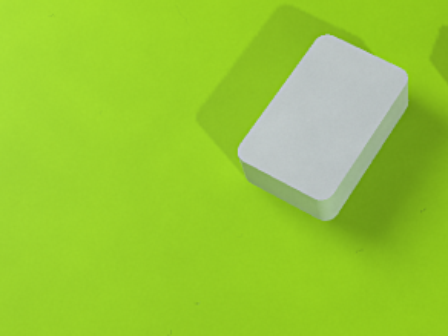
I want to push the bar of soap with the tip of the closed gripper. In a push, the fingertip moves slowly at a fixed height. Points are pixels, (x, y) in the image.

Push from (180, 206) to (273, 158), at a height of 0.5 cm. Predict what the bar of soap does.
It slides along with almost no turn.
